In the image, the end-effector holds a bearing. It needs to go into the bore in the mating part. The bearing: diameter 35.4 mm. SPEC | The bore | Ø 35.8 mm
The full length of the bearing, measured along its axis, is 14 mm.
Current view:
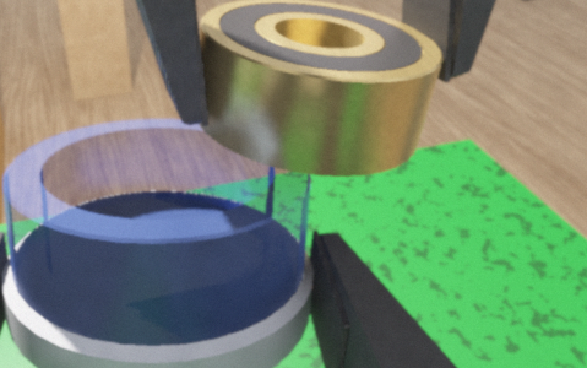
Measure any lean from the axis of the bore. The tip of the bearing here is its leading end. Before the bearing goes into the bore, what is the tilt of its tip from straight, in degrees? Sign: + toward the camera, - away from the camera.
-8°

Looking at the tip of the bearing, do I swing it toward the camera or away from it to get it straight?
Toward

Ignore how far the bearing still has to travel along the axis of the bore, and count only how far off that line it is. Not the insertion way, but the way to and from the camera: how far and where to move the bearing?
7.2 mm closer to the camera

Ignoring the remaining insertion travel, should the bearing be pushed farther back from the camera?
No.

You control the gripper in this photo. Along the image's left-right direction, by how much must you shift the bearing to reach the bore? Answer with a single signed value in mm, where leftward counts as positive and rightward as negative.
+22.4 mm

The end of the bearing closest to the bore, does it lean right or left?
It leans left.

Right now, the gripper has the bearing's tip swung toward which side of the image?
Left

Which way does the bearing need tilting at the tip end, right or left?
Right
